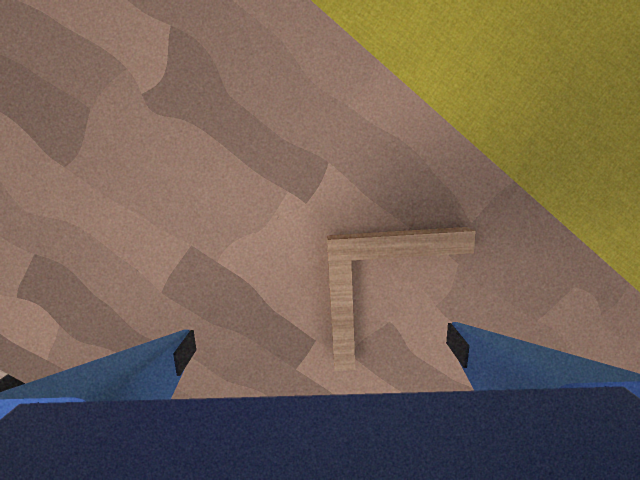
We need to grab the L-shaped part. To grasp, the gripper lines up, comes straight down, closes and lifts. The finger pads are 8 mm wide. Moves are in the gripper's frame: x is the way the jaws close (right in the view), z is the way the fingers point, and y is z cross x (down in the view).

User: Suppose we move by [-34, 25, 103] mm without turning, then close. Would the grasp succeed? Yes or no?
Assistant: No

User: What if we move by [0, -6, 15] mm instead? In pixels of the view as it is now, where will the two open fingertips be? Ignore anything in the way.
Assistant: [208, 305] and [432, 299]

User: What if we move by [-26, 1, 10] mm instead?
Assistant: [138, 330] and [370, 324]

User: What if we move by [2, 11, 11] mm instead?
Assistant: [213, 348] and [438, 342]

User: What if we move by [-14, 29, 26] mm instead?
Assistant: [194, 365] and [389, 359]

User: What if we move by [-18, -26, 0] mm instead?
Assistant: [132, 274] and [399, 267]

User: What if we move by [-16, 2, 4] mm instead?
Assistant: [156, 340] and [398, 333]
